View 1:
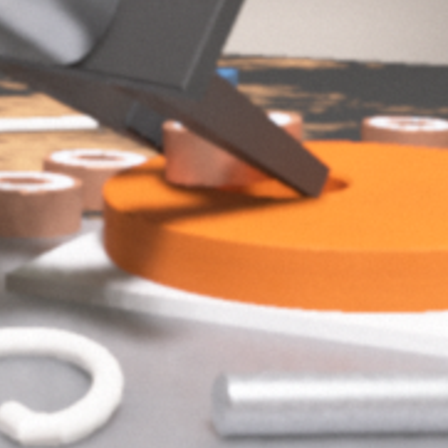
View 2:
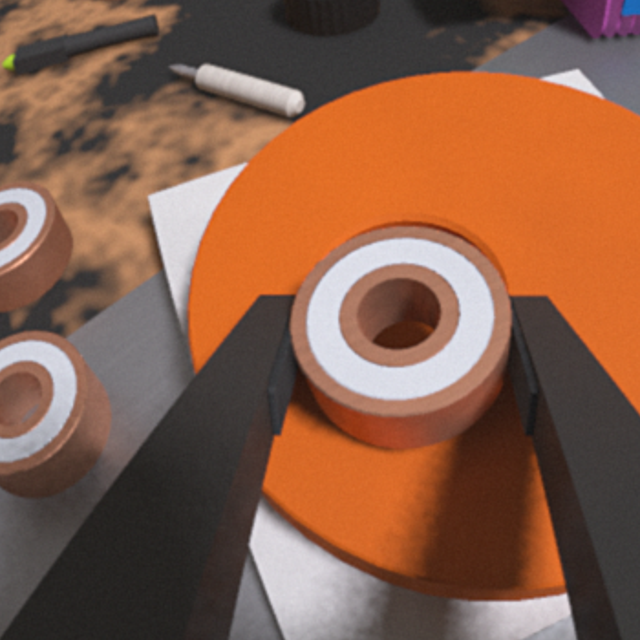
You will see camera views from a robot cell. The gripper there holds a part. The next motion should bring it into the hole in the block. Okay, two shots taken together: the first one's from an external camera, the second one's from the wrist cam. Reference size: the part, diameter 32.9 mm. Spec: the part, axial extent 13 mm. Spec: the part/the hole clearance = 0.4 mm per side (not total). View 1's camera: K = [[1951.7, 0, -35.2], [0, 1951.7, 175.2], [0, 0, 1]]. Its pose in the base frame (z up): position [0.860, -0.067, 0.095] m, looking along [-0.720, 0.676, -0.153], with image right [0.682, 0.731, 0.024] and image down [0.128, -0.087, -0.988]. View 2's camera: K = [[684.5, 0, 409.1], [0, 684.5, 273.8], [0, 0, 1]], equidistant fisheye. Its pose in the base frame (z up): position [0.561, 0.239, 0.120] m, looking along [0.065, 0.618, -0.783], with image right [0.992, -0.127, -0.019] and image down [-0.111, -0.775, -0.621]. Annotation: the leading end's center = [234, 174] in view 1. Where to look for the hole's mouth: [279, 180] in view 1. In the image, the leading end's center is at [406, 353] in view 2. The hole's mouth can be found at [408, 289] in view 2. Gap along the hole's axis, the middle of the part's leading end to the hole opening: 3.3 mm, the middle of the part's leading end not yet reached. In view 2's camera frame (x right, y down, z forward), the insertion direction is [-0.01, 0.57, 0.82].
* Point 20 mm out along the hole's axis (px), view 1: [281, 99]
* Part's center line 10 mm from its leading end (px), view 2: [400, 322]
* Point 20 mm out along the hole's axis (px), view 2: [409, 218]
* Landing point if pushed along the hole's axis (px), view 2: [406, 363]
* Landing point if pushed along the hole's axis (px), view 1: [234, 188]
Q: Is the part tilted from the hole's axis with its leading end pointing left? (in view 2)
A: No
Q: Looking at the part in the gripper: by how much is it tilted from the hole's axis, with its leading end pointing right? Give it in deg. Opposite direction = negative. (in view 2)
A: 5
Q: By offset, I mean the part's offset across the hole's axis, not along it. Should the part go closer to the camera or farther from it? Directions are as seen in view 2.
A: Farther
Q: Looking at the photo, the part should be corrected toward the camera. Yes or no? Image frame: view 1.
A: No
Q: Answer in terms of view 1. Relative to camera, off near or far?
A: Near
